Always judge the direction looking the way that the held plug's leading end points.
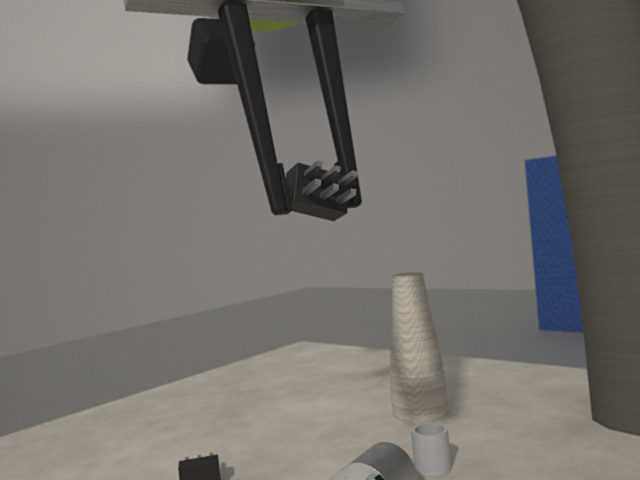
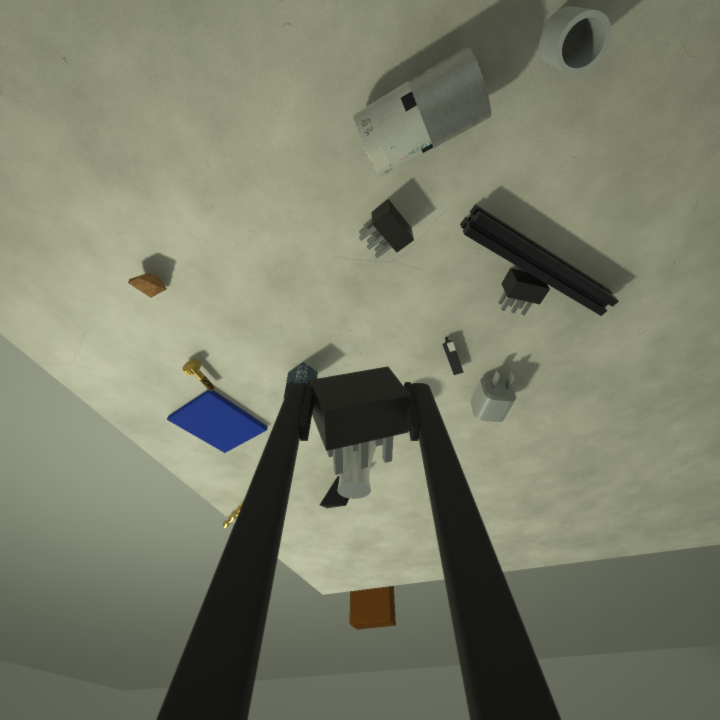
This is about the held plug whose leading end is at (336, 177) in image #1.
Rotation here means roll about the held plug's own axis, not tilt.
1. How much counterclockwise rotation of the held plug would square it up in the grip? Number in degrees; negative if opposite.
-19

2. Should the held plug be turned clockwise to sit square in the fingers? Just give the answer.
yes
